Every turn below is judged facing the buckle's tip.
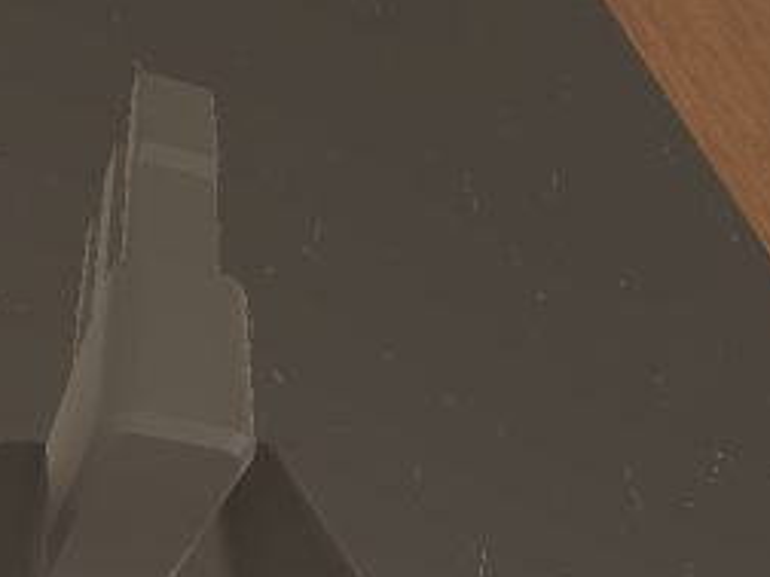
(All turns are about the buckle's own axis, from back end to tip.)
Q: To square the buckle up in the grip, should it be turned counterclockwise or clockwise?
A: clockwise
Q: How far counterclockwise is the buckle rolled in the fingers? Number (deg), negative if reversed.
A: 15
